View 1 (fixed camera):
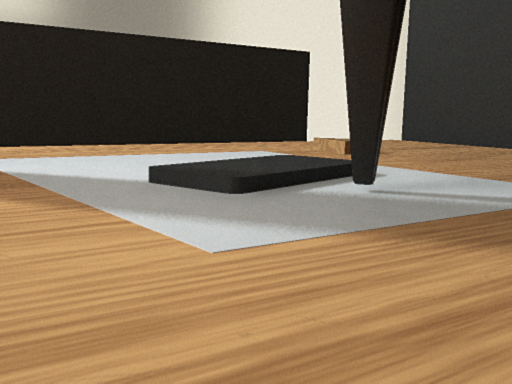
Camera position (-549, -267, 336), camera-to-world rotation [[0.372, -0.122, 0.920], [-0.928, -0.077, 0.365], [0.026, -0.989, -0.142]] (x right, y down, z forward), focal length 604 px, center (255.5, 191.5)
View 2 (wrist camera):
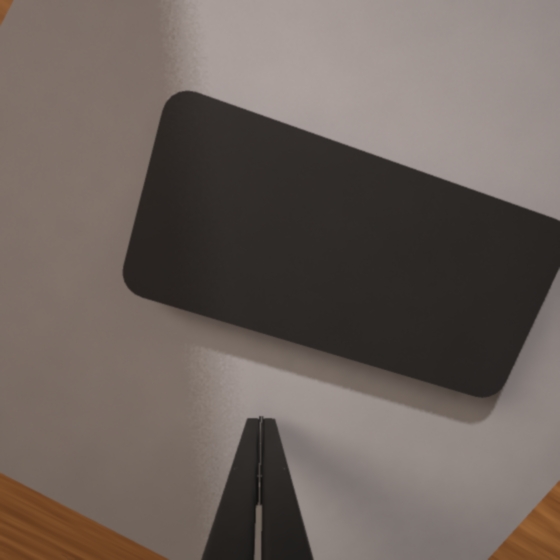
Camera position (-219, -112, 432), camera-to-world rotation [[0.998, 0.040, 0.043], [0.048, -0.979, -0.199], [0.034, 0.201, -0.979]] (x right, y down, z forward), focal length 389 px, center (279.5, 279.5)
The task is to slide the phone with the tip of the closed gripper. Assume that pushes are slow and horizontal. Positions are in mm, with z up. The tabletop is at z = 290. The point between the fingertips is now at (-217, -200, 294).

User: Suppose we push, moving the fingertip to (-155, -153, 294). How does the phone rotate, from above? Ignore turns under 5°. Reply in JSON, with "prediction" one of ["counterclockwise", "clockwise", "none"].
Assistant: {"prediction": "counterclockwise"}
